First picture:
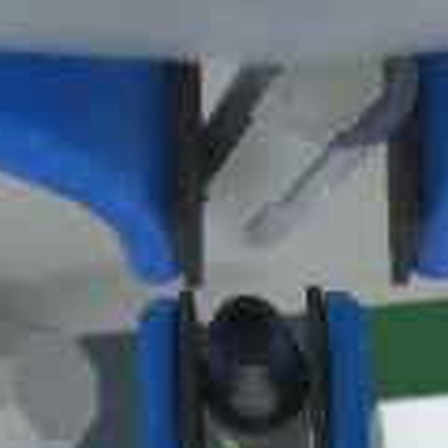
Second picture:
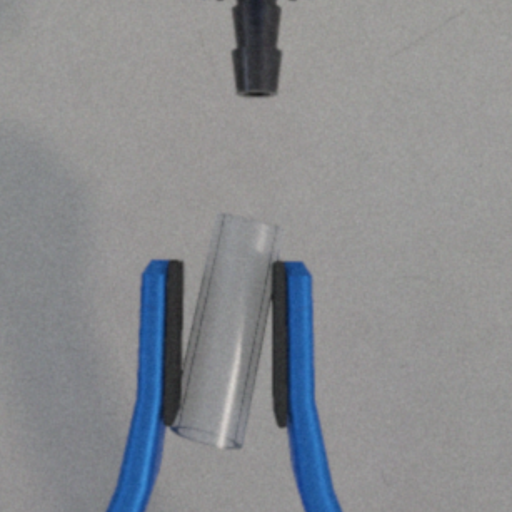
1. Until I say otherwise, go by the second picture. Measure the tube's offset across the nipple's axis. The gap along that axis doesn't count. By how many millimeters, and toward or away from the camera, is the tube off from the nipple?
8.9 mm away from the camera.
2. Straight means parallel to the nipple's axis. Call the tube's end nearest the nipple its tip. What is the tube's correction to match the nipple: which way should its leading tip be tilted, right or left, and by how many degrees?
Left, 12 degrees
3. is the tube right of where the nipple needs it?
no
